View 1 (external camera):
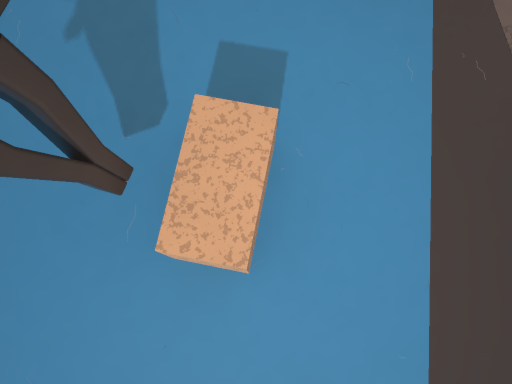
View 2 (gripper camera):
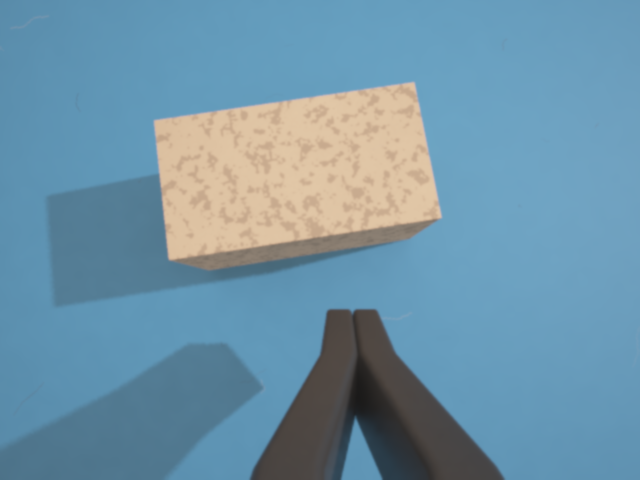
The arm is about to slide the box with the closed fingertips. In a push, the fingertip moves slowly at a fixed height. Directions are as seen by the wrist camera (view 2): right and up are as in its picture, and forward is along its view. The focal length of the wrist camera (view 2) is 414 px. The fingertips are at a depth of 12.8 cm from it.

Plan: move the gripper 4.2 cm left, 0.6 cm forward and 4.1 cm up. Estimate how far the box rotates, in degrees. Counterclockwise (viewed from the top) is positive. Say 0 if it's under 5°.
-31

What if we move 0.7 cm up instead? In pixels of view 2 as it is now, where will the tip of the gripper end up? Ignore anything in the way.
(351, 319)
